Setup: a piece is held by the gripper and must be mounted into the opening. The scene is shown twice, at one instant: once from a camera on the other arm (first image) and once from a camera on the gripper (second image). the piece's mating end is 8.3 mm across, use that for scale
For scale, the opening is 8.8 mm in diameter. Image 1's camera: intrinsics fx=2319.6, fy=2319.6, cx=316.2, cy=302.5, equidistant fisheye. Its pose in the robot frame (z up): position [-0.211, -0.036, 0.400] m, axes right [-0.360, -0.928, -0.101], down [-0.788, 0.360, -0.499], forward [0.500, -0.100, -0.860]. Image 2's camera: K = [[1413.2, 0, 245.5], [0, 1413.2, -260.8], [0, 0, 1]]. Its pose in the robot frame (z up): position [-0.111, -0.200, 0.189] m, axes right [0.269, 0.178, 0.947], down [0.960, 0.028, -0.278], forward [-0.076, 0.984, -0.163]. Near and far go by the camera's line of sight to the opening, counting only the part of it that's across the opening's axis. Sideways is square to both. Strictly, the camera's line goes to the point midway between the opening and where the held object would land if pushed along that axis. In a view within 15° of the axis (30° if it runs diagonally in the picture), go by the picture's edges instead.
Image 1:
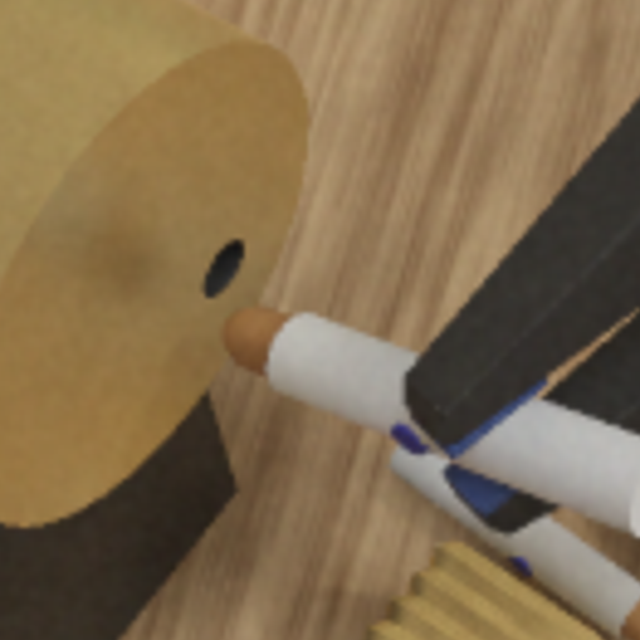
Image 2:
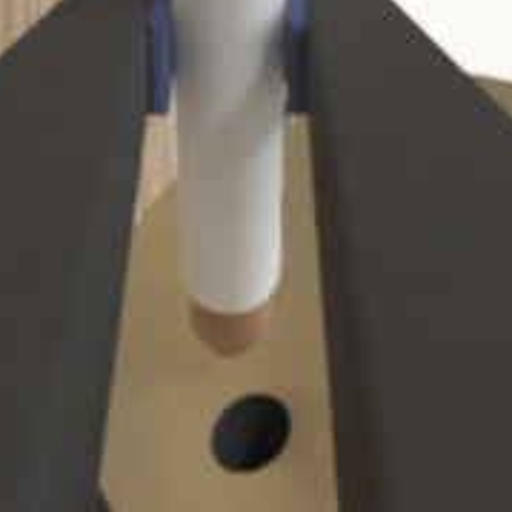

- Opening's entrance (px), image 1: (224, 268)
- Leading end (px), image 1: (235, 329)
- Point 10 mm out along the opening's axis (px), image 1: (286, 305)
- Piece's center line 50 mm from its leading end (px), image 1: (550, 452)
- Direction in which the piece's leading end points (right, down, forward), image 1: [-0.74, -0.27, 0.62]
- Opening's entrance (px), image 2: (250, 432)
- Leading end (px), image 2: (230, 335)
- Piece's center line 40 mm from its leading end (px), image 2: (228, 46)
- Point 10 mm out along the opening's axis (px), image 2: (217, 372)
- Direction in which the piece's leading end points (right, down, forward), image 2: [0.00, 0.86, 0.51]
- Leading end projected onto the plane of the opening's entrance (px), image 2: (251, 375)
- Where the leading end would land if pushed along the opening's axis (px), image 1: (193, 304)

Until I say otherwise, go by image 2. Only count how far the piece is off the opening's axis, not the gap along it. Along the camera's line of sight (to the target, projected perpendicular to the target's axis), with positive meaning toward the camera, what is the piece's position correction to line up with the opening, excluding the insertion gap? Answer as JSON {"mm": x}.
{"mm": 6}

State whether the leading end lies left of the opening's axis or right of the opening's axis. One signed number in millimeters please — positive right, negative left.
3

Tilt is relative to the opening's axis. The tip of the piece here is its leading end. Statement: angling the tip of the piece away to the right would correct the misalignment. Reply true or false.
true

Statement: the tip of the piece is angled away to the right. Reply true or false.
false

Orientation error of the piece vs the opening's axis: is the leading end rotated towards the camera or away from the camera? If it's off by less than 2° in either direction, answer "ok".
Away

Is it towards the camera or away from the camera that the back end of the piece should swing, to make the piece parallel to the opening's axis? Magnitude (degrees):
Away, 9°

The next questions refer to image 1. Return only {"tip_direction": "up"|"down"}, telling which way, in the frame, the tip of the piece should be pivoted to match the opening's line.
{"tip_direction": "up"}
